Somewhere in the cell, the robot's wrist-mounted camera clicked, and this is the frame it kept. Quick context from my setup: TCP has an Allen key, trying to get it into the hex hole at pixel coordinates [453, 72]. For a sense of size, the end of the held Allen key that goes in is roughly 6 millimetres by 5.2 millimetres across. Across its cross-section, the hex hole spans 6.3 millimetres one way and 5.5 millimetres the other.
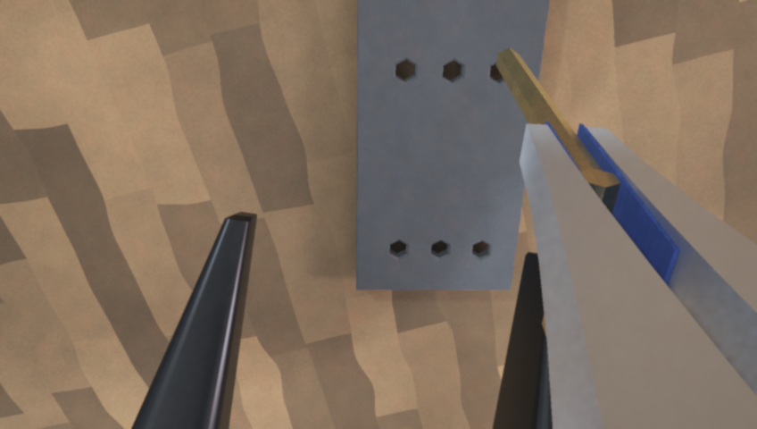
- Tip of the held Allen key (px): (507, 59)
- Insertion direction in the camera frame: [-0.03, -0.43, 0.90]
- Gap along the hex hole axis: 18.0 mm
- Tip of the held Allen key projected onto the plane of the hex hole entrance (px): (492, 45)
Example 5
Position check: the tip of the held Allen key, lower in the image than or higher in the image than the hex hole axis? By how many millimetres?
Higher, 7.1 mm
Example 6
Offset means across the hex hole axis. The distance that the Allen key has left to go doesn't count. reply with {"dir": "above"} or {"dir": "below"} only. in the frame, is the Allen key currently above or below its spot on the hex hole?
{"dir": "above"}
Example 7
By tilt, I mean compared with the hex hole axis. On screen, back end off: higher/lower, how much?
Lower, 4°
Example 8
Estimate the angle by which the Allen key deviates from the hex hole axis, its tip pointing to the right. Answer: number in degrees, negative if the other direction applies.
2
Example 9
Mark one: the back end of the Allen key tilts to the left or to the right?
left
